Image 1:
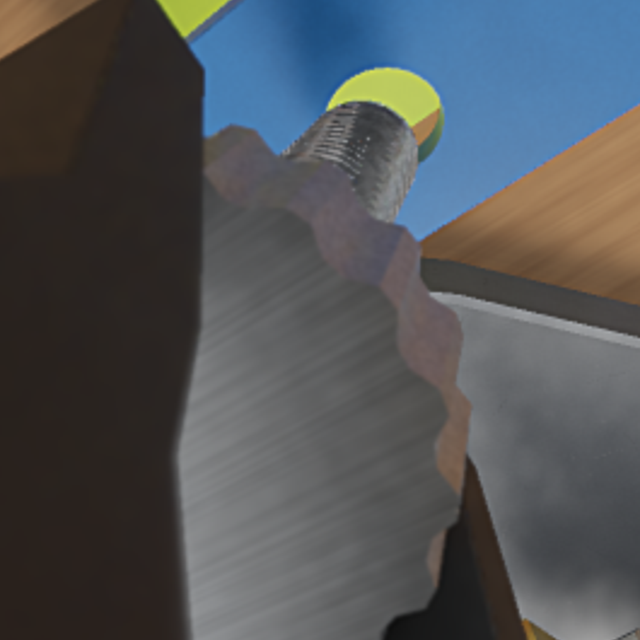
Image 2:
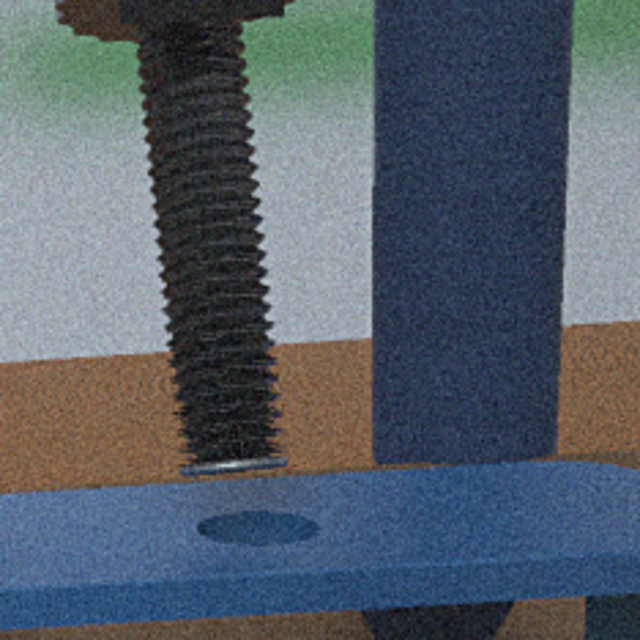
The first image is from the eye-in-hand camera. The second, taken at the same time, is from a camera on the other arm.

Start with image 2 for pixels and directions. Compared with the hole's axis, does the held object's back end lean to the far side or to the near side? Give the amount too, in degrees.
Far side, 16°
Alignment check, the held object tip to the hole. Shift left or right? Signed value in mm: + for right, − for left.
3
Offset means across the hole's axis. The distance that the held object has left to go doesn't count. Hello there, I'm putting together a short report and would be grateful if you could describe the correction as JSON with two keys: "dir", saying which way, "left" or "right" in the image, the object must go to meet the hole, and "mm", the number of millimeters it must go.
{"dir": "right", "mm": 3}
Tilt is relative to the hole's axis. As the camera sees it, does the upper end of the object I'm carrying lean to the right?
No
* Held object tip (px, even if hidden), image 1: (362, 153)
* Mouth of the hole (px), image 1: (383, 123)
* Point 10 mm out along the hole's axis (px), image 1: (387, 154)
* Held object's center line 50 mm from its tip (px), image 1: (271, 279)
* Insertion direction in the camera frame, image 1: [0.11, -0.53, 0.84]
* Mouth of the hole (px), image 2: (257, 527)
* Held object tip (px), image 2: (233, 471)
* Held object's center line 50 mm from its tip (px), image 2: (198, 131)
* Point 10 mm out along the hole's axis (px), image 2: (256, 460)
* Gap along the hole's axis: 8 mm
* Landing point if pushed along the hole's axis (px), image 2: (234, 526)
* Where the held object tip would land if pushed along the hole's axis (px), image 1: (361, 128)
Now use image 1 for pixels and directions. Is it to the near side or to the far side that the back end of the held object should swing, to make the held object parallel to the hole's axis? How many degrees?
Far side, 14°
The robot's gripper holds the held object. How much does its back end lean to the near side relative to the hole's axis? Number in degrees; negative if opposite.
14
